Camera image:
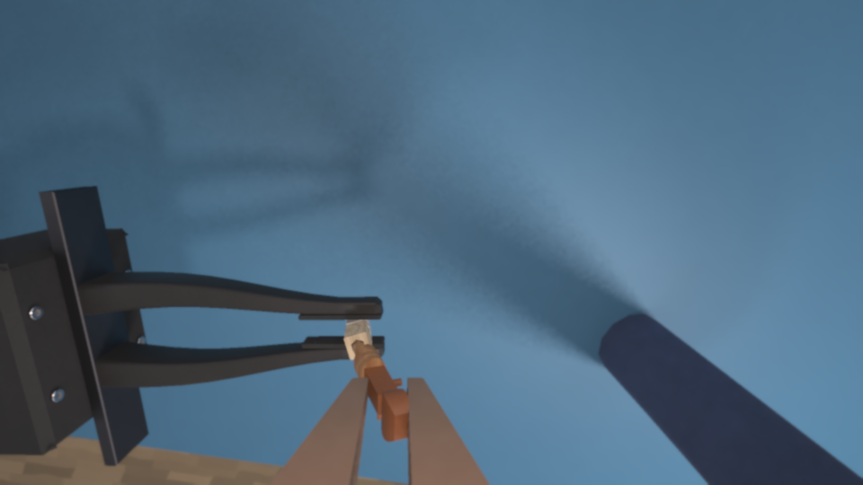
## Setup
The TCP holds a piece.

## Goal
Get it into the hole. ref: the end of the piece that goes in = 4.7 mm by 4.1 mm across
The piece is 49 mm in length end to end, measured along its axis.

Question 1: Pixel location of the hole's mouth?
[358, 346]

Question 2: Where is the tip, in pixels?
[358, 346]

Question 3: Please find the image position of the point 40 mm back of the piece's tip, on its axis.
[390, 407]

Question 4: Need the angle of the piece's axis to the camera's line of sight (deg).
29°

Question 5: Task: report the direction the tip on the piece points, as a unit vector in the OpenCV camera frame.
[-0.39, -0.21, 0.90]

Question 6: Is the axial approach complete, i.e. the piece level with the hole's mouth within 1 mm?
yes

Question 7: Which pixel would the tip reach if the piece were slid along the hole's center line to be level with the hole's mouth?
[358, 346]

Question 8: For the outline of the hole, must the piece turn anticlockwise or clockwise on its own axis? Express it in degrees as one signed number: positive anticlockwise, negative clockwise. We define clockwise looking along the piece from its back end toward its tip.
16

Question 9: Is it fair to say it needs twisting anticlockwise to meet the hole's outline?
Yes

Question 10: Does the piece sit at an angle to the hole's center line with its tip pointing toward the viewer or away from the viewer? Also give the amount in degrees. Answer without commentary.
toward, 1°

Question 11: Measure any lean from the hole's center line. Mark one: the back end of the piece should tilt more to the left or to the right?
left

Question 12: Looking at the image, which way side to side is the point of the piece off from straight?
Left

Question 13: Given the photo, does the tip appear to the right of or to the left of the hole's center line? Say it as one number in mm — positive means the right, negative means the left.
0.2
